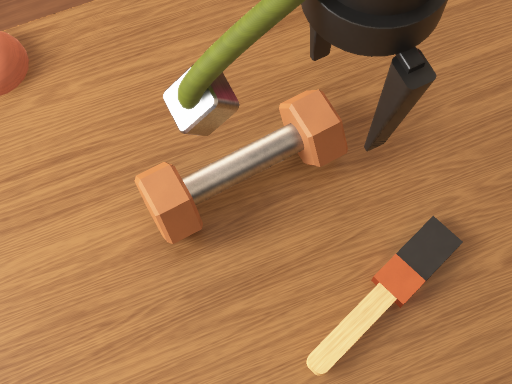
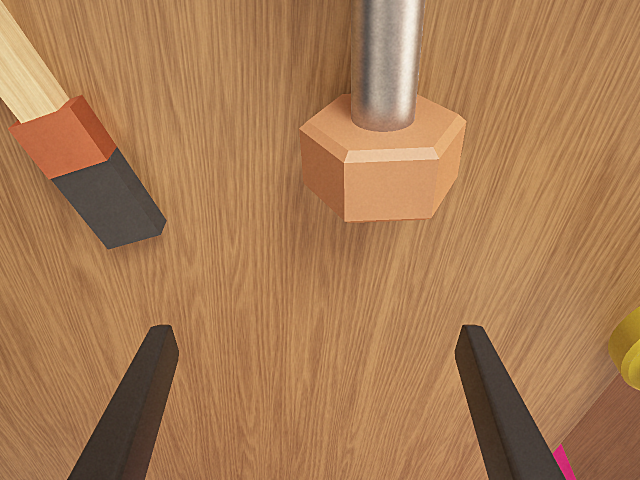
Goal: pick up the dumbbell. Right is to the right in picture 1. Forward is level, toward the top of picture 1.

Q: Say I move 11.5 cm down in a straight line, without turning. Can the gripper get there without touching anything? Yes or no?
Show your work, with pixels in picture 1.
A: Path of the gripper's tip: [346, 99] to [330, 164]
Height above the table: 11.7 cm to 0.2 cm
After 6.1 cm, a finger hits the dumbbell at [320, 96].
Answer: No
